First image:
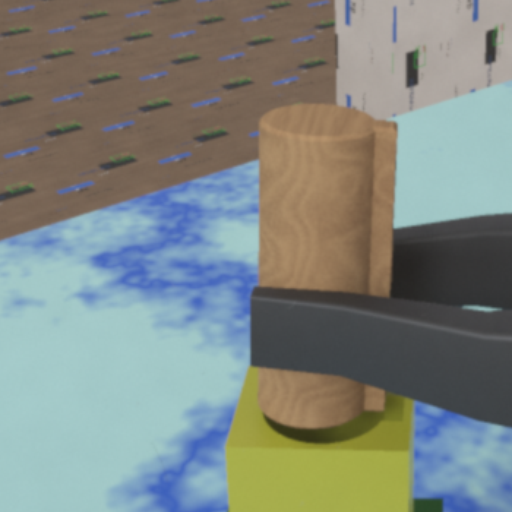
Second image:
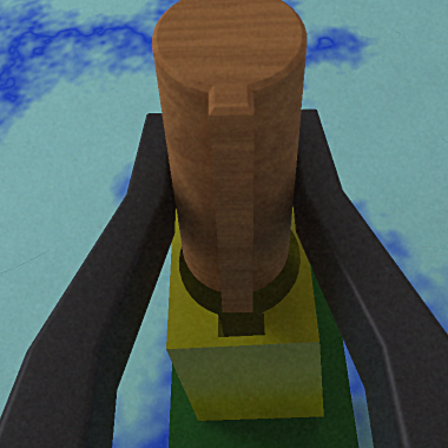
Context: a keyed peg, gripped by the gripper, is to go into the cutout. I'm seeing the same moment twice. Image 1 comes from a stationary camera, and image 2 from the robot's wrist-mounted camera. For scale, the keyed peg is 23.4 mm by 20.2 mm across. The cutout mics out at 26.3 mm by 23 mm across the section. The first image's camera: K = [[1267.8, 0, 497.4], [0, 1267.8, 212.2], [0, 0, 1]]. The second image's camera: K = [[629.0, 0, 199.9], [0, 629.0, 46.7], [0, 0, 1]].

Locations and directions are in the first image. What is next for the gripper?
Tilt the keyed peg's back end 2 degrees to the left and 5 degrees nearer to the camera, pivoting on its leading end. Shift the keyed peg 0.0022 m to the right. Then slide it straight in.
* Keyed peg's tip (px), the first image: (312, 402)
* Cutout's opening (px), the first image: (324, 406)
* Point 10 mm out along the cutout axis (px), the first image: (323, 361)
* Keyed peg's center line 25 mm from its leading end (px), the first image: (315, 280)
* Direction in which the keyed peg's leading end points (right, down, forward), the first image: [-0.07, 0.93, 0.35]
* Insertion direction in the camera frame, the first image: [-0.04, 0.90, 0.44]
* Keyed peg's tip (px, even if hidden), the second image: (235, 243)
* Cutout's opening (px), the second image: (238, 257)
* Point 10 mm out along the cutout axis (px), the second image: (232, 228)
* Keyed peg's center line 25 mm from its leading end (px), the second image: (233, 167)
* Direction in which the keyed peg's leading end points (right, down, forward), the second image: [0.05, 0.72, 0.70]
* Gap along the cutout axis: 0.0011 m
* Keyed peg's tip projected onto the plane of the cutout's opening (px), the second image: (236, 247)
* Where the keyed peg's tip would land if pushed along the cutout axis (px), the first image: (313, 407)

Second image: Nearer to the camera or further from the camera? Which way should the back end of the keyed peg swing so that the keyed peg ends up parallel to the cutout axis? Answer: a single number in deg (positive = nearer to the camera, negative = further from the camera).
-3

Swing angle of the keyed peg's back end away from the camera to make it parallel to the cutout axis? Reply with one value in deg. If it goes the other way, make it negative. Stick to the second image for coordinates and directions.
3
